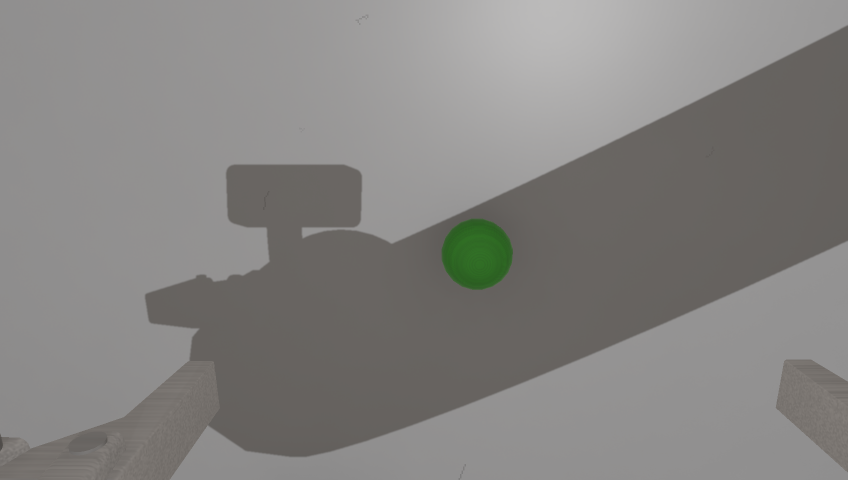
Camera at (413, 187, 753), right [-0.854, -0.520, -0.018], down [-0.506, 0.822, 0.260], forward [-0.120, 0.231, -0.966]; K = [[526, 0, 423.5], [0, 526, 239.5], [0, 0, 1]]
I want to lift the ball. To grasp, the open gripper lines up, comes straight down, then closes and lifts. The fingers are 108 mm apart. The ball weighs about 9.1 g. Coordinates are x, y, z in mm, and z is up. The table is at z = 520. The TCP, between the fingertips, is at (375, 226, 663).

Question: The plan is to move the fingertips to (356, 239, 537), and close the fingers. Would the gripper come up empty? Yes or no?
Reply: No

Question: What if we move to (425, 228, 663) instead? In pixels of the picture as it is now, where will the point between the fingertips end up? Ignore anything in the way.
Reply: (256, 260)

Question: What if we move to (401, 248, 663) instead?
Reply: (321, 406)

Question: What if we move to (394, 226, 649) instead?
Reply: (412, 308)
